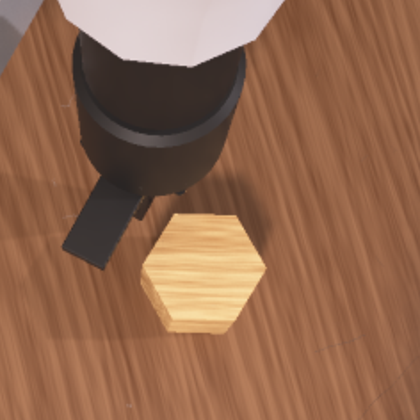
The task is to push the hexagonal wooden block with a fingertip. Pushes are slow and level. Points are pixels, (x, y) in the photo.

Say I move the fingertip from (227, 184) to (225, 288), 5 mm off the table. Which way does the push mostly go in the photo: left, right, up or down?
down

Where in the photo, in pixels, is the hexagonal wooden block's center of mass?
(200, 276)

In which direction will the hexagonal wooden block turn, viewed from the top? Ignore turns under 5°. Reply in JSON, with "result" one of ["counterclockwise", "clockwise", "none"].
{"result": "clockwise"}
